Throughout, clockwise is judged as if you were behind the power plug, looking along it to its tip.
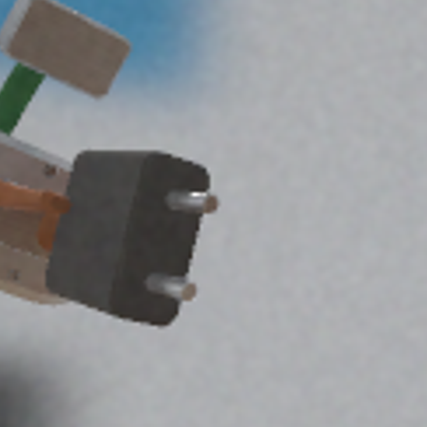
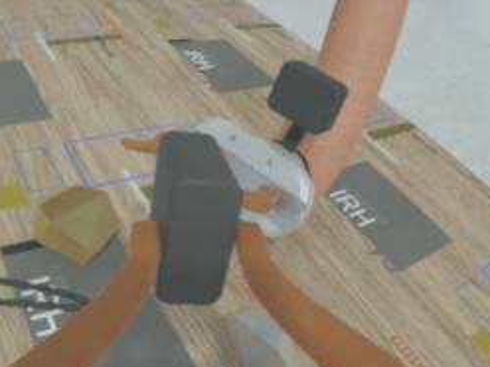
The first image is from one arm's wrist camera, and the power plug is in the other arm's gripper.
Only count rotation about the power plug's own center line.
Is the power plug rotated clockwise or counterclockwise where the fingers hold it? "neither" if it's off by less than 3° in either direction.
Clockwise
